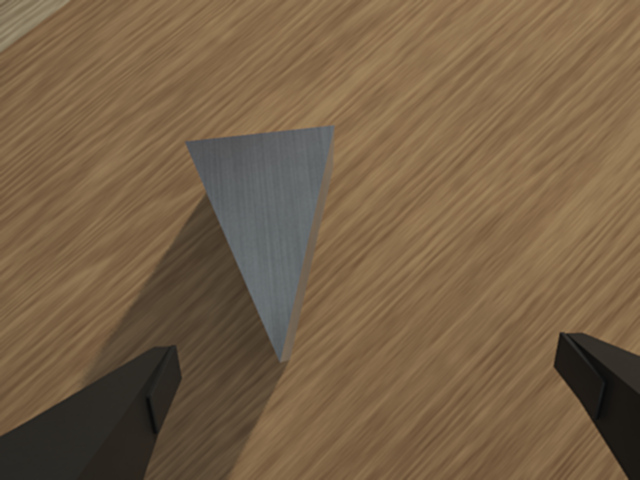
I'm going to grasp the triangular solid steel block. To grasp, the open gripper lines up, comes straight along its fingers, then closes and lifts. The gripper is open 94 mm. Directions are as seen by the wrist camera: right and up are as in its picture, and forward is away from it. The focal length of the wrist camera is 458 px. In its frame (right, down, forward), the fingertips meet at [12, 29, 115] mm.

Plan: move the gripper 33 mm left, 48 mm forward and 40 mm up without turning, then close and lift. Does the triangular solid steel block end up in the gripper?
Yes

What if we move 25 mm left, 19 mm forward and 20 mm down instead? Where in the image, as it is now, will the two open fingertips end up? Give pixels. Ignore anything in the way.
[111, 412] and [434, 402]

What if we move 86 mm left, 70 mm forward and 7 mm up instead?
[18, 297] and [251, 289]

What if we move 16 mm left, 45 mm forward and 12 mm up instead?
[172, 291] and [442, 282]

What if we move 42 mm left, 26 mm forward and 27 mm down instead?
[69, 427] and [375, 417]

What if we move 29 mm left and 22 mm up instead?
[63, 274] and [439, 261]

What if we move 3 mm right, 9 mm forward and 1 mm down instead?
[199, 356] and [548, 344]
